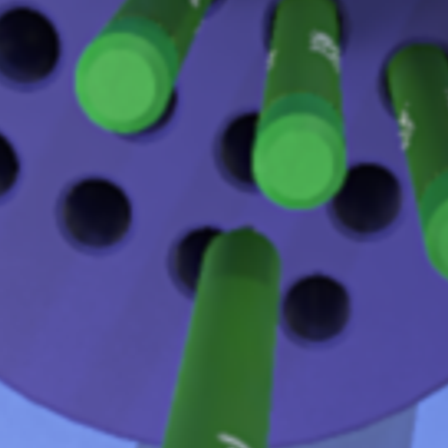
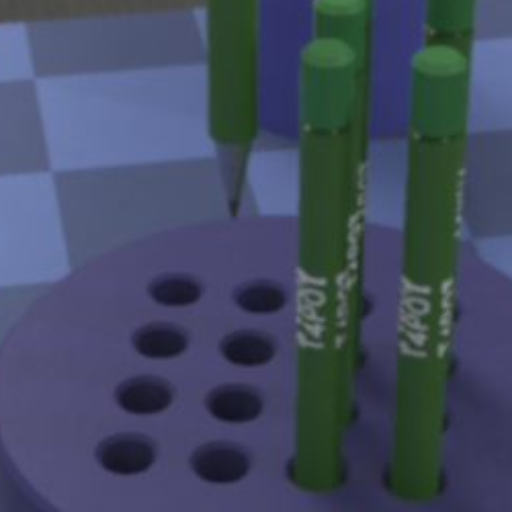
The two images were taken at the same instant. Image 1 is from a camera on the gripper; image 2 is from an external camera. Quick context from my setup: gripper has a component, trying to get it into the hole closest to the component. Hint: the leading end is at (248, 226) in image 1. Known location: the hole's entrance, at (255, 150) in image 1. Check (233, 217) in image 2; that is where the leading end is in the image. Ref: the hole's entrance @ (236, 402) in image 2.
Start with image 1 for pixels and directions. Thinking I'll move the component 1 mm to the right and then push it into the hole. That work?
No. That move goes the wrong way. Move the component 1 mm to the left. Then slide it straight in.
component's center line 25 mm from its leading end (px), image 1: (237, 299)
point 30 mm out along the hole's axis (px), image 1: (245, 210)
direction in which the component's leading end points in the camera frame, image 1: [0.05, -0.47, 0.88]
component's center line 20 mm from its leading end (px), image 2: (232, 100)
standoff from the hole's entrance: 35 mm
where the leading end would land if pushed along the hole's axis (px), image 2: (235, 404)
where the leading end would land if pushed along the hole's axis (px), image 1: (259, 153)
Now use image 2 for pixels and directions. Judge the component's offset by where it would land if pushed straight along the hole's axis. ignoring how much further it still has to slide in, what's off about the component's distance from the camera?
it's too close
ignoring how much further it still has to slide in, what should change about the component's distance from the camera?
make it farther
